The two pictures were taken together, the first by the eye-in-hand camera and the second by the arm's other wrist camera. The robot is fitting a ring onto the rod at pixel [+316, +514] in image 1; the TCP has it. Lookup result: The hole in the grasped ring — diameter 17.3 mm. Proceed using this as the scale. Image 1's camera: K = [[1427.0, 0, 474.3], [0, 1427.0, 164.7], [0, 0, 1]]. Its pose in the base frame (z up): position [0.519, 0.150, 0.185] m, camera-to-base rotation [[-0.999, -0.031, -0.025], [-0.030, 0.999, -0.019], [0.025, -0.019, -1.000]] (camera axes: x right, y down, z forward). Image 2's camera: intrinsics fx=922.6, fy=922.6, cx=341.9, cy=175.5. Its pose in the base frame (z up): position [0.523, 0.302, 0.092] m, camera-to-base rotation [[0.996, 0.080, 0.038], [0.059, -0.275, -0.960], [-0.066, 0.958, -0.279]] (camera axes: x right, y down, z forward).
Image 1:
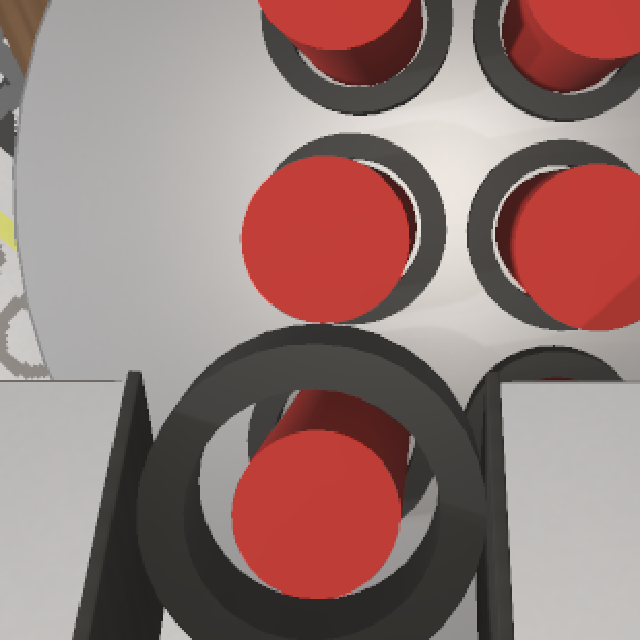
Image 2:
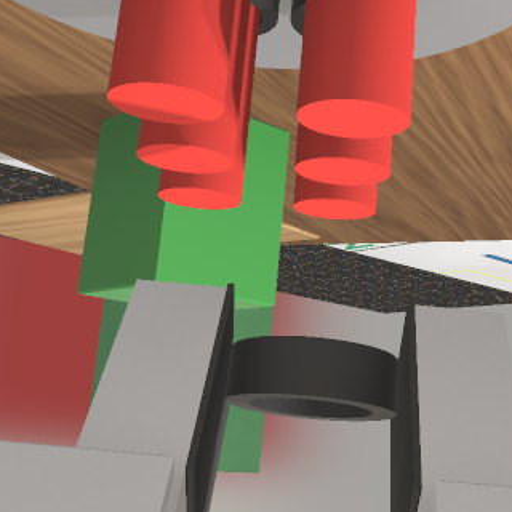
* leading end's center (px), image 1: (319, 482)
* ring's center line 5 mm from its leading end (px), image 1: (314, 504)
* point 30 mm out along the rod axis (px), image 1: (281, 607)
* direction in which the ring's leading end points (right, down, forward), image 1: [-0.05, -0.08, 1.00]
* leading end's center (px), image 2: (315, 354)
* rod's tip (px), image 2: (353, 119)
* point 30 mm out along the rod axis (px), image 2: (338, 336)
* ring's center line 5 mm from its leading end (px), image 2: (312, 390)
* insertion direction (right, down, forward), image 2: [0.07, -0.96, 0.28]
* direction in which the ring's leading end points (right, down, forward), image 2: [0.08, -0.93, 0.37]
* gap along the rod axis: 31.6 mm
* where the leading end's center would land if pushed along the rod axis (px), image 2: (331, 139)
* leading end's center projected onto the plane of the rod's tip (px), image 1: (347, 414)
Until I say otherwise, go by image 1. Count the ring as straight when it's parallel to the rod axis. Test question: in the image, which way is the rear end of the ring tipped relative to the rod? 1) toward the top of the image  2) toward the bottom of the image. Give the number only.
2
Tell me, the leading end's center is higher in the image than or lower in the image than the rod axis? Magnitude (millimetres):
higher, 9.4 mm
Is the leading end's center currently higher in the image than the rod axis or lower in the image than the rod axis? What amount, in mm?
higher, 9.4 mm
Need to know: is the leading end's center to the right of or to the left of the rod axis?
right
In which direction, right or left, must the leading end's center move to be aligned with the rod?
left
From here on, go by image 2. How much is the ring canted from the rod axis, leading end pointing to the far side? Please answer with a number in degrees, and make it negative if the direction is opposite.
5
